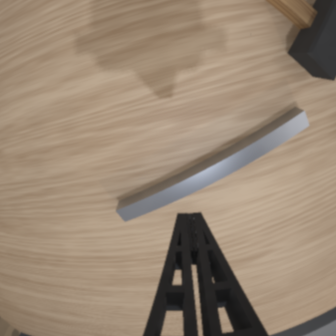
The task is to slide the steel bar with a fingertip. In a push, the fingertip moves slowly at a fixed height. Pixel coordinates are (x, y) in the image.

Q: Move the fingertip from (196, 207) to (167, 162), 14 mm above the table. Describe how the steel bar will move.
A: It slides, and turns clockwise by about 25° (seen from above).
